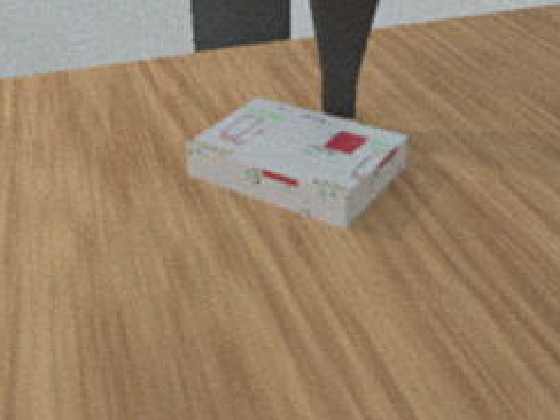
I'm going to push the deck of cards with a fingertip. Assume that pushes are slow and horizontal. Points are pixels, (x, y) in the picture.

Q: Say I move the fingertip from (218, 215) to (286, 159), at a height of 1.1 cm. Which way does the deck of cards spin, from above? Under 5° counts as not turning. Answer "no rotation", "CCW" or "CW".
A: no rotation
